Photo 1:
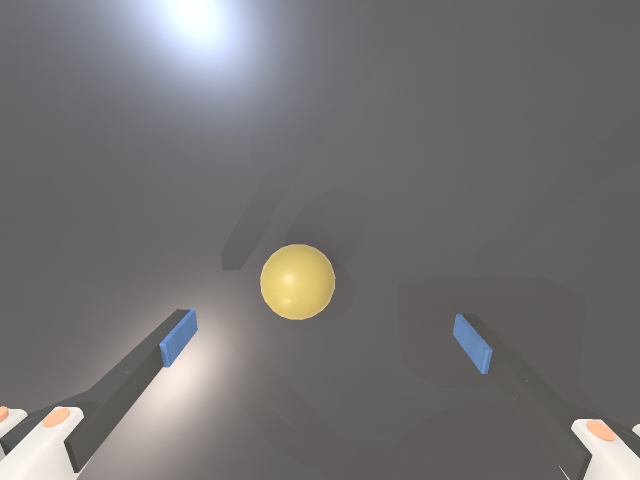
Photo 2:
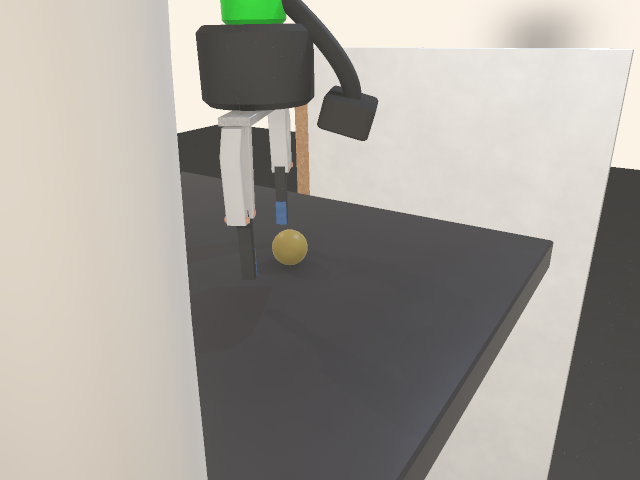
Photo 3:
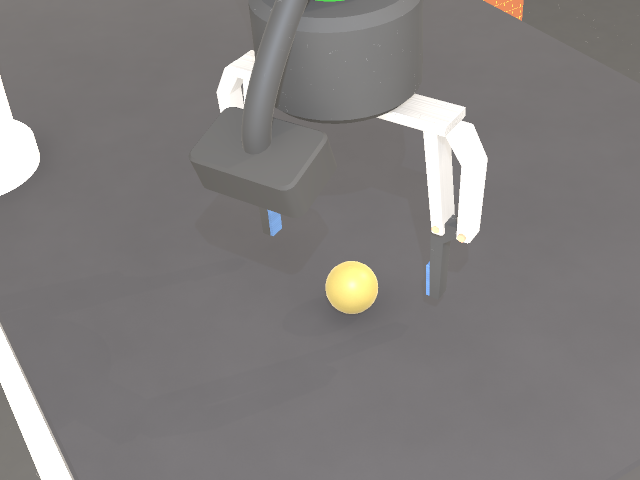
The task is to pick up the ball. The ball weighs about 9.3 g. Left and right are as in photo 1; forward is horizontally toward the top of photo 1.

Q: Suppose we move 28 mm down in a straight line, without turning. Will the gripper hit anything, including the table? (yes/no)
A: yes
